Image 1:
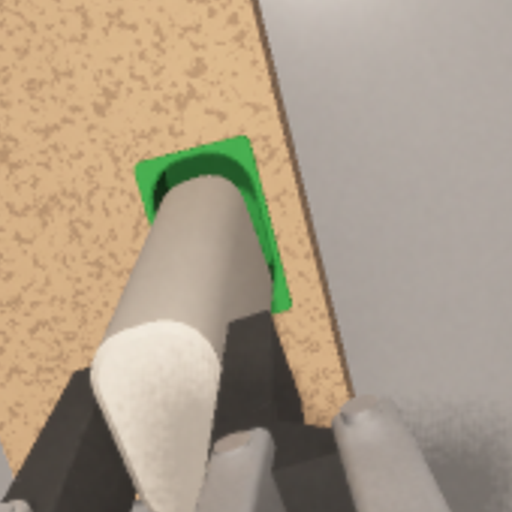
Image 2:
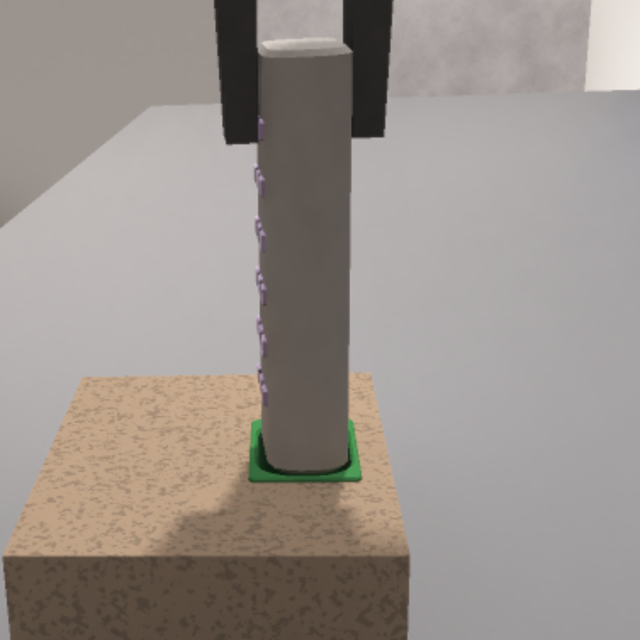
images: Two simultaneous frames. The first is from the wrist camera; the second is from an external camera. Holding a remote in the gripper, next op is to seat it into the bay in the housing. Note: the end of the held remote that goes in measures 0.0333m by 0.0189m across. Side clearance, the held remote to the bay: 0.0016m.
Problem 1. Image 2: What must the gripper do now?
Twist the remote 5° clockwise, as seen from its back end. Move the remote 2.4 mm to the far side. Then guide it straight in.
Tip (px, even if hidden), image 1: [216, 249]
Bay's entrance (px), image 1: [214, 239]
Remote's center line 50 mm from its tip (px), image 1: [199, 328]
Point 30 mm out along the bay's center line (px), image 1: [203, 280]
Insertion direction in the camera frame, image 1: [0.06, -0.40, 0.91]
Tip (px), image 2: [303, 449]
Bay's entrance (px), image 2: [303, 446]
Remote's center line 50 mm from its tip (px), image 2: [303, 244]
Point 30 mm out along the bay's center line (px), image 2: [303, 327]
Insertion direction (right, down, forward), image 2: [0.05, 0.93, 0.37]
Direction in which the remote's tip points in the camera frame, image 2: [0.05, 0.93, 0.37]
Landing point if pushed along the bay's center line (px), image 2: [303, 450]
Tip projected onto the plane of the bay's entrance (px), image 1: [217, 249]
